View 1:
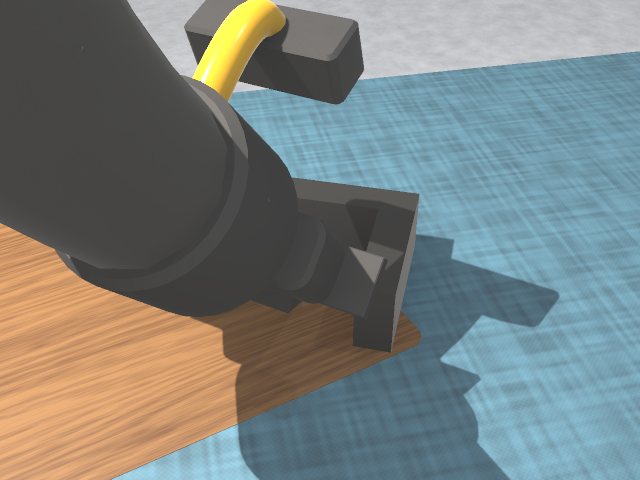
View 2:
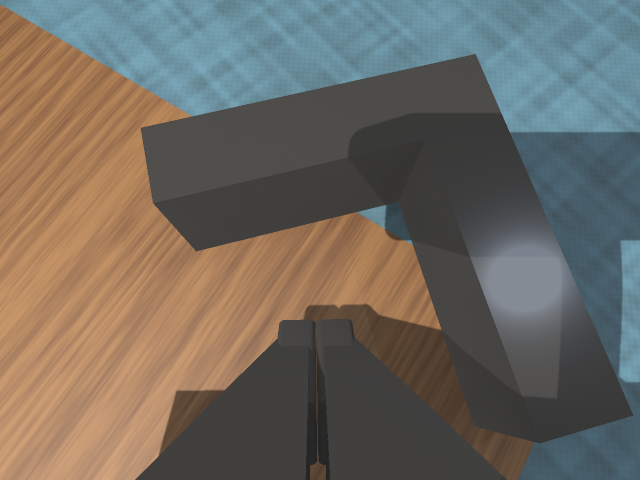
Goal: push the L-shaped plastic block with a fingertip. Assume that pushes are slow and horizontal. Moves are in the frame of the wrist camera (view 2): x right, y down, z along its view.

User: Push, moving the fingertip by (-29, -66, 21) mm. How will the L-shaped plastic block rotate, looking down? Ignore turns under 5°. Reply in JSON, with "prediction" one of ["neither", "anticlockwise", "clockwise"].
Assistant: {"prediction": "clockwise"}

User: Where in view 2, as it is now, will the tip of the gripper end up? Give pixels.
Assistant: (213, 94)
